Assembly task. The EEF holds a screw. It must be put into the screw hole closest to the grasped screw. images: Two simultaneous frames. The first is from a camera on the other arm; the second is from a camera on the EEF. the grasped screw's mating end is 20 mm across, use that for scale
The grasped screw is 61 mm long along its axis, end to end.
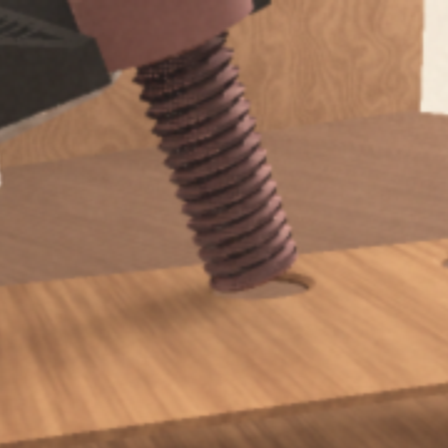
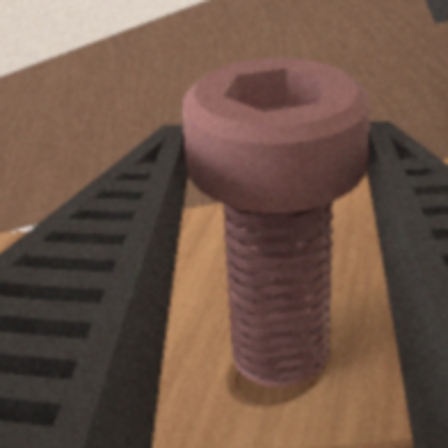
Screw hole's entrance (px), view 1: [259, 284]
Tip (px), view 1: [254, 271]
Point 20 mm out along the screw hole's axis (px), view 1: [256, 184]
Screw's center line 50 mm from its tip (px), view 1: [166, 18]
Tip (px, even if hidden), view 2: [280, 355]
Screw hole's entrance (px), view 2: [279, 366]
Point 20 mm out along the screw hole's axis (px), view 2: [246, 297]
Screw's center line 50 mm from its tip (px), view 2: [276, 146]
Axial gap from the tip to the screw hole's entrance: 3.0 mm
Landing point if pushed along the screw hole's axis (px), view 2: [285, 365]
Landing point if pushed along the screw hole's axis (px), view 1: [254, 285]
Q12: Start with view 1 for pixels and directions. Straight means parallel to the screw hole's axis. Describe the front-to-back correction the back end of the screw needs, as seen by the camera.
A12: Leaning away from the camera
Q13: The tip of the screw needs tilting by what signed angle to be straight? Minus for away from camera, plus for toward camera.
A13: +7°
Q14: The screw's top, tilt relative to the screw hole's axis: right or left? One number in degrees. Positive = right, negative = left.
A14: -17
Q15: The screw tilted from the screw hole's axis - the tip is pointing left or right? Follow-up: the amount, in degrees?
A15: Right, 17 degrees
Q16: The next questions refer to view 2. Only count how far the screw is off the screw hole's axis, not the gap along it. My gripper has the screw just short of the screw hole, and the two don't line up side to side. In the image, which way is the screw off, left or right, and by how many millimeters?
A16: Right, 1.2 mm
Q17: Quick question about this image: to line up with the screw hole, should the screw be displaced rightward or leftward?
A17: It should be displaced leftward.
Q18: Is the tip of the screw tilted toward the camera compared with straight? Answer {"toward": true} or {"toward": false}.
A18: {"toward": false}
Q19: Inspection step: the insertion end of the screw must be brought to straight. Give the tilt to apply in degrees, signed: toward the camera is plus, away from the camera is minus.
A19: 7°
